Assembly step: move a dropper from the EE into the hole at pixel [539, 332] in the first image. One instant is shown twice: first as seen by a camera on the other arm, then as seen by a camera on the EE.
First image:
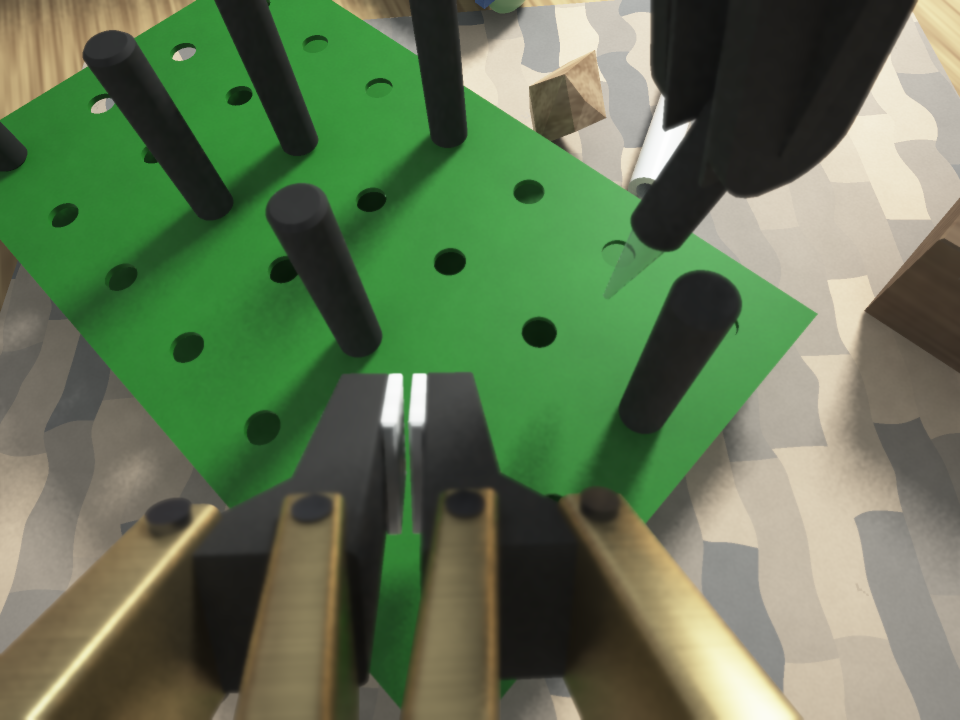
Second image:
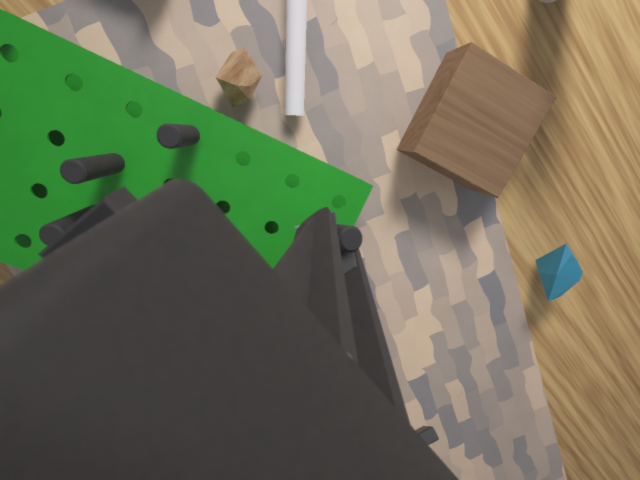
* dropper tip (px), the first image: (606, 296)
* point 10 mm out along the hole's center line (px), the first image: (541, 310)
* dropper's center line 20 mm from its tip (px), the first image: (654, 232)
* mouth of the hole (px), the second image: (271, 227)
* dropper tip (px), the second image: (295, 228)
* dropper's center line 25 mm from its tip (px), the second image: (311, 231)
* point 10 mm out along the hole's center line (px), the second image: (271, 231)
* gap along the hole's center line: 1.7 cm
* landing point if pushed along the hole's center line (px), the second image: (293, 221)
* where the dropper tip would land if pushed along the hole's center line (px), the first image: (596, 333)

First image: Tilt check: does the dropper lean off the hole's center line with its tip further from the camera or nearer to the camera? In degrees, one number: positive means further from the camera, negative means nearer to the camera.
-8

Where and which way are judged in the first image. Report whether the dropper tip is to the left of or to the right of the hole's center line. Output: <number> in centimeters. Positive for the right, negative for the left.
+1.3

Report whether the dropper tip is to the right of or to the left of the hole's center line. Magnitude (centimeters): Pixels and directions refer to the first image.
1.3 cm right

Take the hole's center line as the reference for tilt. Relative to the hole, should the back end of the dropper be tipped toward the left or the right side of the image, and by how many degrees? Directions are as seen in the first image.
Toward the left side, 16 degrees

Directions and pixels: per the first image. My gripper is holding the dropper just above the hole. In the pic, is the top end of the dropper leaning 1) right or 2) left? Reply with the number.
1

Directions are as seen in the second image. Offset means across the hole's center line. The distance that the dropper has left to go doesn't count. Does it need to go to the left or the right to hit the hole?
left

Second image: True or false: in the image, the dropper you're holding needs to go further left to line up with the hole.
True
